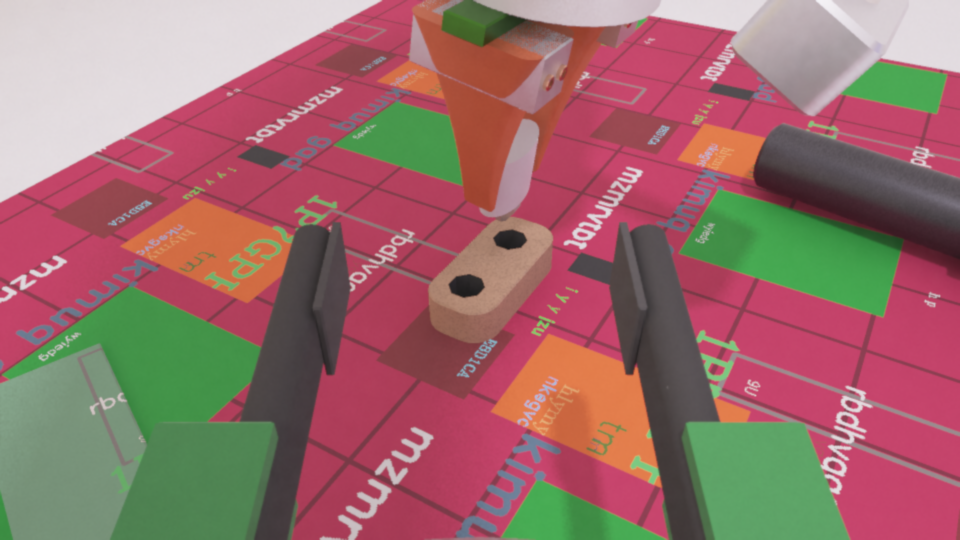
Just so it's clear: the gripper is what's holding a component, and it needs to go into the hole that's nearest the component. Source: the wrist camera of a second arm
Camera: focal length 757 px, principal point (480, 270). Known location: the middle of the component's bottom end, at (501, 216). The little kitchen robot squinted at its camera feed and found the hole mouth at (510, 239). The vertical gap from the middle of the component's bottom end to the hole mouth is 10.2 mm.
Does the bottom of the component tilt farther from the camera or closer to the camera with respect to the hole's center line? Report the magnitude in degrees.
farther, 9°

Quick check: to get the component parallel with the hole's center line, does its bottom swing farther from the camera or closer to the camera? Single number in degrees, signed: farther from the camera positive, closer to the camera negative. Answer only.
-9

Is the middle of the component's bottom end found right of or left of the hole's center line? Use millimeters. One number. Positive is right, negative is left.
-3.4

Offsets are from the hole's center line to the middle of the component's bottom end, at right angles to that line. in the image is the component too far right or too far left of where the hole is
too far left
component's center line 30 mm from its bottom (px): (510, 155)
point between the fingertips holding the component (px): (502, 185)
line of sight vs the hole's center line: 53°
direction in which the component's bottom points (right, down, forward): [-0.09, 0.66, 0.74]
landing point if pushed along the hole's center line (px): (501, 238)
